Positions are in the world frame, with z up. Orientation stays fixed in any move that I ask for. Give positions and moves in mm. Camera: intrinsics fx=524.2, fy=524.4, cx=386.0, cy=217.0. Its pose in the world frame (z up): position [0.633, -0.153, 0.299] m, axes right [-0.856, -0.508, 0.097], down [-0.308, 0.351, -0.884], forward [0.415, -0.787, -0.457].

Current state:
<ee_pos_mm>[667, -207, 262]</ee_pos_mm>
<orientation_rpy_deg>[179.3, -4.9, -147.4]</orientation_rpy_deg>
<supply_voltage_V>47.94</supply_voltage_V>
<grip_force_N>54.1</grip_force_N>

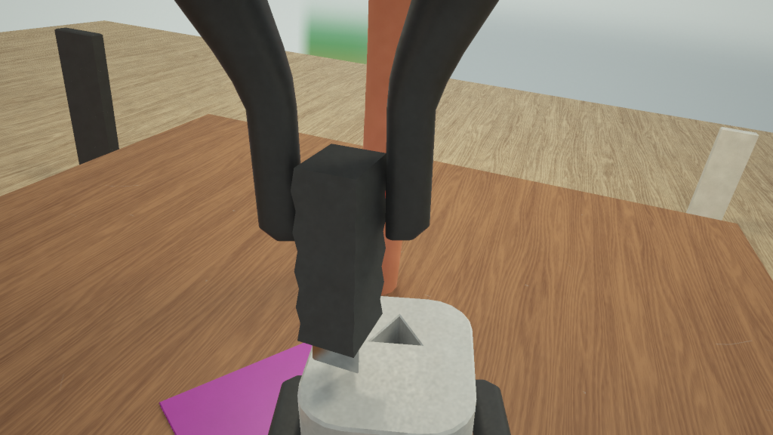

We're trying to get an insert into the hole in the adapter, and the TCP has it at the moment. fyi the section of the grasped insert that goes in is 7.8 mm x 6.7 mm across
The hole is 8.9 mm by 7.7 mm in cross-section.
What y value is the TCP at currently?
-207

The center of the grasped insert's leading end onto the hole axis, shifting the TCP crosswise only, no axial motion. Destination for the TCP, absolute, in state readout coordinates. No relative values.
[664, -220, 263]

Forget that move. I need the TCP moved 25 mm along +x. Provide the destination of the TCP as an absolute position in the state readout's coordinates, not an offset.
[692, -207, 262]
